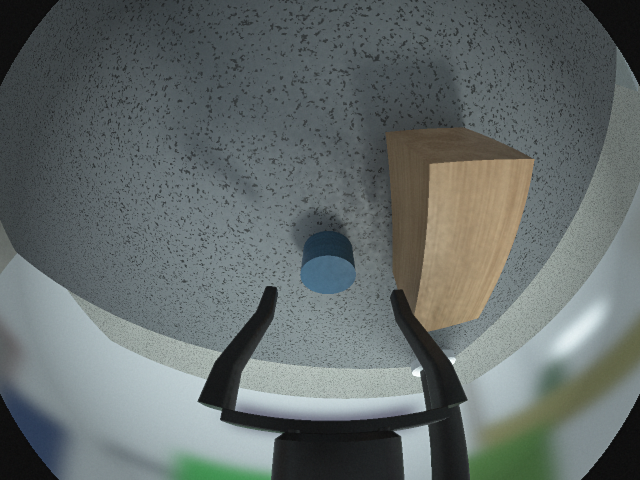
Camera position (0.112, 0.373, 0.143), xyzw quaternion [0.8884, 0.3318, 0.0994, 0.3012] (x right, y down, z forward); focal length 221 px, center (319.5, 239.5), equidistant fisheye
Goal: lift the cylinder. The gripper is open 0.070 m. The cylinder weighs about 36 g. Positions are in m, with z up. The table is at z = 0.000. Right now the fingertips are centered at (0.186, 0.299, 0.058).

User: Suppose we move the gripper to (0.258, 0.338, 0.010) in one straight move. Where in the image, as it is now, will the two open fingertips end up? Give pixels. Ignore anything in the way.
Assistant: (387, 260) and (455, 260)

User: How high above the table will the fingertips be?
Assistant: 0.010 m

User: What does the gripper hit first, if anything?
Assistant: The wooden block

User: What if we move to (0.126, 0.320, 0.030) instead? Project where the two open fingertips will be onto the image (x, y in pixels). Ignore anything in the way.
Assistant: (225, 189) and (345, 190)

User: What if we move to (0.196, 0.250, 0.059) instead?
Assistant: (255, 325) and (347, 330)

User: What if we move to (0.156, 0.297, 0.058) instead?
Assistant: (234, 268) and (357, 274)

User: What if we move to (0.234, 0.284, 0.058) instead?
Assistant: (322, 328) and (410, 326)

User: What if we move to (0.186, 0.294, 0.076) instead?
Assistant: (268, 318) and (390, 321)

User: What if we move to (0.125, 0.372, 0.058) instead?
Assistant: (255, 121) and (434, 133)

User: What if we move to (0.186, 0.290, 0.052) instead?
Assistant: (273, 289) and (379, 292)

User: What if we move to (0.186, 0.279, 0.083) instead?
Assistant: (254, 336) and (372, 341)
